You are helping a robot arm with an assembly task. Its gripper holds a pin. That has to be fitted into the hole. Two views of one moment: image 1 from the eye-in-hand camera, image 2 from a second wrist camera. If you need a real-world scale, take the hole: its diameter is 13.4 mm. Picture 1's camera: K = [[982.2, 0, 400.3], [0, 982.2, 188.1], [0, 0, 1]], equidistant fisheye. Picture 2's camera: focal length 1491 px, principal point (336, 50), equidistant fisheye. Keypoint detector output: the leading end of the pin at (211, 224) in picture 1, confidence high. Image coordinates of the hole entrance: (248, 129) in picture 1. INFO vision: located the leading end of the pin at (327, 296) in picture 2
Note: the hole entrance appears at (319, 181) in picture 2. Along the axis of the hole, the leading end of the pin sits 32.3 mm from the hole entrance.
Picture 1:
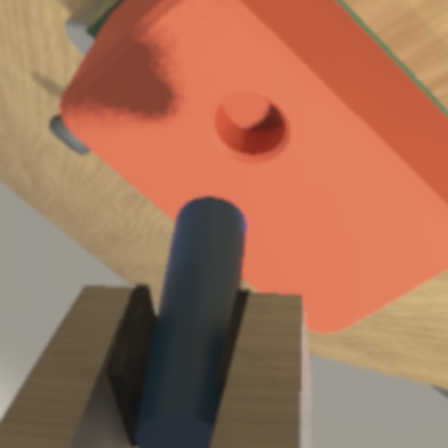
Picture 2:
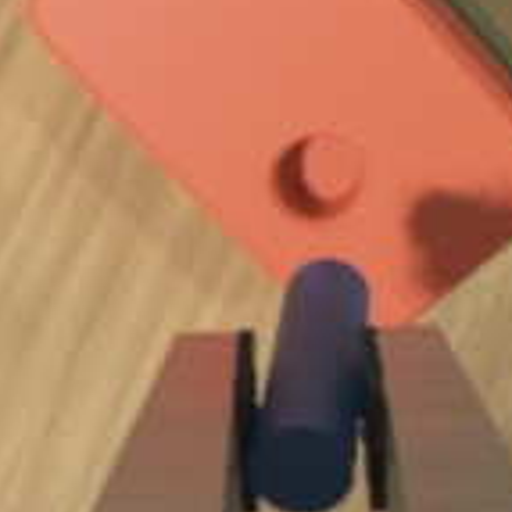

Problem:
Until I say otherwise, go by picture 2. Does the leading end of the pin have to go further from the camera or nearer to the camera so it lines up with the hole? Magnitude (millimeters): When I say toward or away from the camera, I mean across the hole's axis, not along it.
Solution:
nearer, 3.7 mm

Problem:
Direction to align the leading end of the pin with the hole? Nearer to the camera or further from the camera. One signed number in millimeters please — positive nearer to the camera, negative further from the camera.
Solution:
3.7

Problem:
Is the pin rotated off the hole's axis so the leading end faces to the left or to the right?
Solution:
right

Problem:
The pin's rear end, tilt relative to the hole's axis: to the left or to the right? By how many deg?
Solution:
left, 5°
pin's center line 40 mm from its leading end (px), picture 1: (182, 426)
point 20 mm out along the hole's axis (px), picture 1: (229, 195)
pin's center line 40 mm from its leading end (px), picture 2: (303, 457)
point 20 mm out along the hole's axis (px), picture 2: (323, 234)
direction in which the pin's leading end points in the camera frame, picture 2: [0.06, -0.28, 0.96]
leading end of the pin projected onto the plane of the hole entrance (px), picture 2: (321, 205)
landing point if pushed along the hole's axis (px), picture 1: (245, 111)

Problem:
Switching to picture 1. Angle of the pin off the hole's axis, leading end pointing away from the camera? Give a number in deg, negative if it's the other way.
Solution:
2
